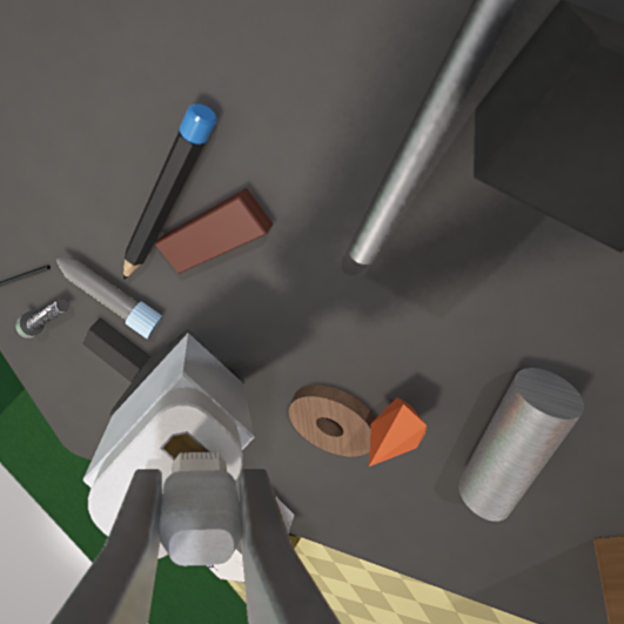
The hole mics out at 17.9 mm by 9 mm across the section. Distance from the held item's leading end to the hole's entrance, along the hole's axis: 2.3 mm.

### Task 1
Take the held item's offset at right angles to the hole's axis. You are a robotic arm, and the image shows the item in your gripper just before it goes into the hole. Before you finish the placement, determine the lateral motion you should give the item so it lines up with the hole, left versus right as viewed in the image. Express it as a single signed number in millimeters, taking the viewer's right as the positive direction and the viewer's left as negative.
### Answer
-3 mm
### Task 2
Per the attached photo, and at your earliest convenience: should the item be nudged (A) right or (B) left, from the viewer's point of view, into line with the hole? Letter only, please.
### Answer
B
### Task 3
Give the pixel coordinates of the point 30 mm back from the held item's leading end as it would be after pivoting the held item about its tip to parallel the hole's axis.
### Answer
[197, 531]
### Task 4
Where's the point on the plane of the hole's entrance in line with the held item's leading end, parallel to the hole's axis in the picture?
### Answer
[199, 461]
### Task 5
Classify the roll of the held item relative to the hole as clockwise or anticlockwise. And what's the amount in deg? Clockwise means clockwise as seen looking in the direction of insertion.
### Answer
Anticlockwise, 43°
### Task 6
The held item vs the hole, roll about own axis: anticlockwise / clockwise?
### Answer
Anticlockwise
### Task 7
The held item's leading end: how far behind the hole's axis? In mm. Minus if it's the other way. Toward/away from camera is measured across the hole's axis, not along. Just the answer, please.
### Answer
2
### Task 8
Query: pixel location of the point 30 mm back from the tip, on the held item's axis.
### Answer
[201, 531]
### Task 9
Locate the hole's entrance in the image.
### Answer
[191, 456]
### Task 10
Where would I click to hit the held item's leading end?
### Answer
[199, 465]
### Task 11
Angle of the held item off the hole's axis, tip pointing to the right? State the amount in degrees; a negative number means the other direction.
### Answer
-2
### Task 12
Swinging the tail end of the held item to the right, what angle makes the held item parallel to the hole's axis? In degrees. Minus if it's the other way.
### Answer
-2
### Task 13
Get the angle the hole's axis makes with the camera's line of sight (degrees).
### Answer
29°
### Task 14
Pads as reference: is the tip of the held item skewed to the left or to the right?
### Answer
Left
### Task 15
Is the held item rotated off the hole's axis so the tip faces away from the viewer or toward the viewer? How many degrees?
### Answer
0°
